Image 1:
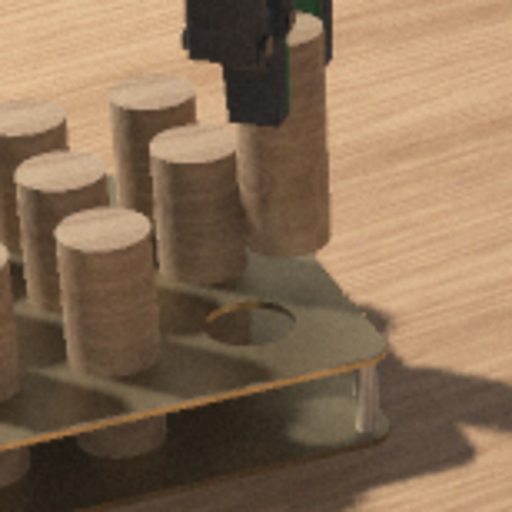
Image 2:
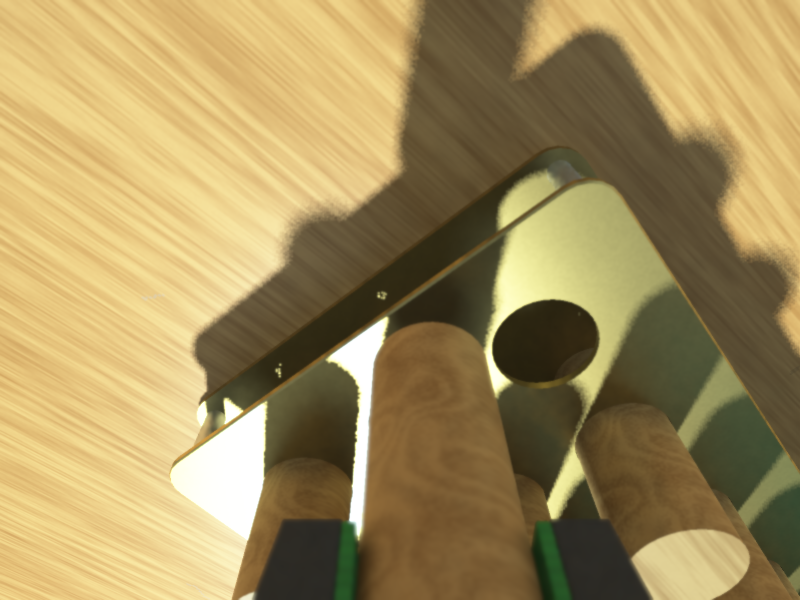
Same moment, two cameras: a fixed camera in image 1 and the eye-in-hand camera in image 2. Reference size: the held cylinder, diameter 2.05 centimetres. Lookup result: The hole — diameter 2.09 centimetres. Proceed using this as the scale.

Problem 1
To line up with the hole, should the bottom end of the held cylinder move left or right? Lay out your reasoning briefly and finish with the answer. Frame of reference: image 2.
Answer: Tip at (430, 371), hole at (545, 345)
Gap along the axis ≈ 10.4 mm
Pushed straight in, it lands at (427, 339)
Its miss has a component of 113.0 px left
Scale that way ≈ 5.22 px/mm
Offset = 113.0 / 5.22 = 21.6 mm
So: right
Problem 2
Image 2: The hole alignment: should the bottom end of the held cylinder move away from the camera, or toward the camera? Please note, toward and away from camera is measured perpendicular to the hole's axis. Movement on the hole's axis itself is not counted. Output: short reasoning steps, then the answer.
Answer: Image 2: tip at (430, 371), hole at (545, 345)
Image 1: tip at (286, 237), hole at (249, 323)
Let g be the gap along the axis, d the offset away from image 2's camera, and s the offset to the right in image 2
s ≈ -21.7 mm
In image 2 it looks -2.4 mm out along the axis: 0.6 g + 0.79 d + 0.13 s = -2.4
In image 1 it looks 19.2 mm out along the axis: 0.88 g + 0.05 d - 0.48 s = 19.2
Solving: g = 10.4 mm, d = -7.4 mm
So: away
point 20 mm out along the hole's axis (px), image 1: (244, 244)
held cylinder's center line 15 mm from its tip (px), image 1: (283, 177)
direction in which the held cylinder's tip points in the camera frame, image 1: [0.03, 0.87, 0.49]
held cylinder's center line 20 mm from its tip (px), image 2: (436, 453)
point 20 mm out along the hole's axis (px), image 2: (572, 414)
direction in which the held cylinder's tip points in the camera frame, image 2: [0.00, -0.49, 0.87]
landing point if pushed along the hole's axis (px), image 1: (288, 277)
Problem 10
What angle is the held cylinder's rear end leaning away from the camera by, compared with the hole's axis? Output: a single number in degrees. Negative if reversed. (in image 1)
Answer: 0
